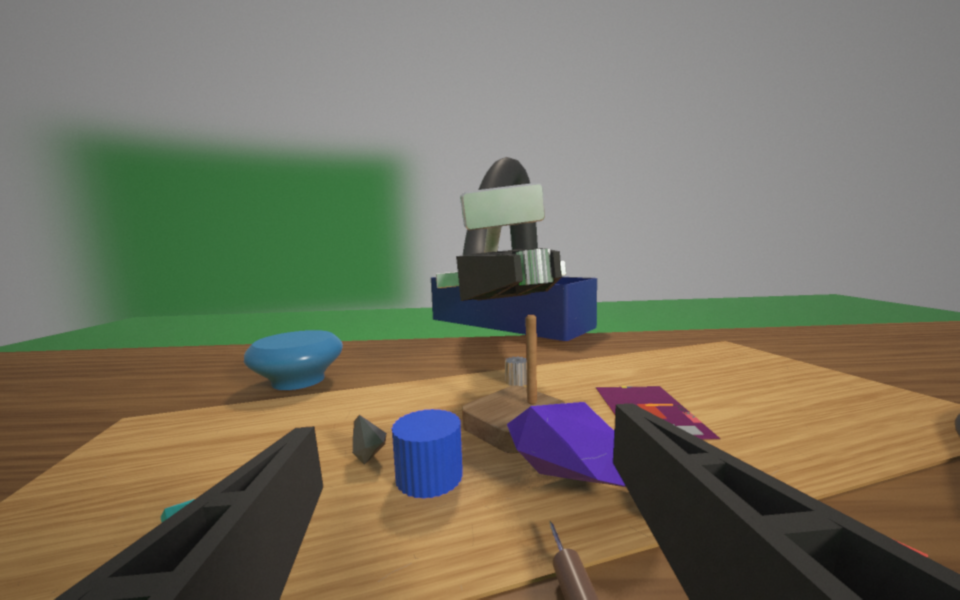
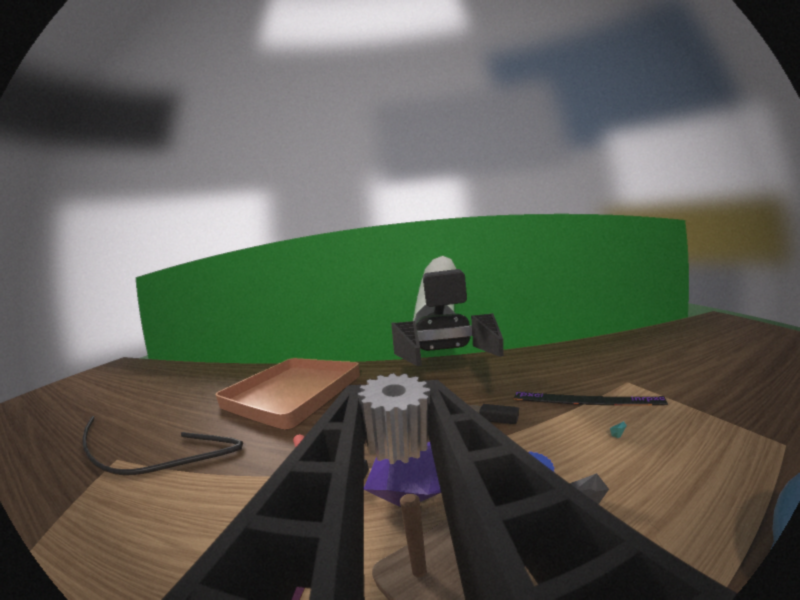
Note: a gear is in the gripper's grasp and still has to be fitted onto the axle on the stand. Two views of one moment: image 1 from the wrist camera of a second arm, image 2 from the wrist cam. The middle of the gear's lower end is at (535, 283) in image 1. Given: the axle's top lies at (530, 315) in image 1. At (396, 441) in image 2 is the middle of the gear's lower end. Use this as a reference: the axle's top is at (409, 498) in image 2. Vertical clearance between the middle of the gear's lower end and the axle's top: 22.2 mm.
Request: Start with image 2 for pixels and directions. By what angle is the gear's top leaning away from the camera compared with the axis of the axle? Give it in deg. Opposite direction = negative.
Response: -7
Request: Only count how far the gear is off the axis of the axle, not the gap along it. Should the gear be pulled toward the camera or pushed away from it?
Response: pulled
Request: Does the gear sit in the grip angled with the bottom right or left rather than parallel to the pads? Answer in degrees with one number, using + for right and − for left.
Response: 0
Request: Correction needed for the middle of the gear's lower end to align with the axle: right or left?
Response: Right
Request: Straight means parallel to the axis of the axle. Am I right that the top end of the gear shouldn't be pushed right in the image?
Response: Yes
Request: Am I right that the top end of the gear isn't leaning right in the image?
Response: No
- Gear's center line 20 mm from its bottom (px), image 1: (532, 252)
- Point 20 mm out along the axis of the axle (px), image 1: (530, 285)
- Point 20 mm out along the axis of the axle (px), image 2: (404, 457)
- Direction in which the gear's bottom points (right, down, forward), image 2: [0.04, 0.97, 0.23]
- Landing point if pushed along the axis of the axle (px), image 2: (403, 487)
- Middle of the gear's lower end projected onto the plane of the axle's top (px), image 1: (536, 317)
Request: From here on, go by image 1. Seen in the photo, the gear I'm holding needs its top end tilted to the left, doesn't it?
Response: No
